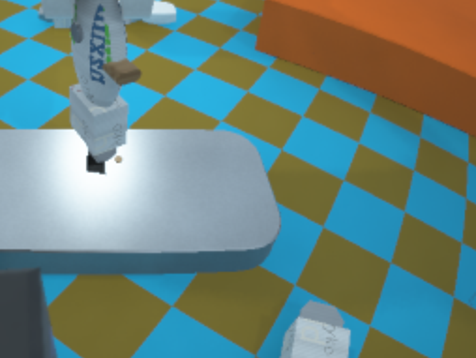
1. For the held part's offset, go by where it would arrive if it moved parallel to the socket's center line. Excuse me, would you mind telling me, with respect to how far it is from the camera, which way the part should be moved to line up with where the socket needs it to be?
Farther from the camera

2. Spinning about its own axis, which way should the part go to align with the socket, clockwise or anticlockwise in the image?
It should go clockwise.
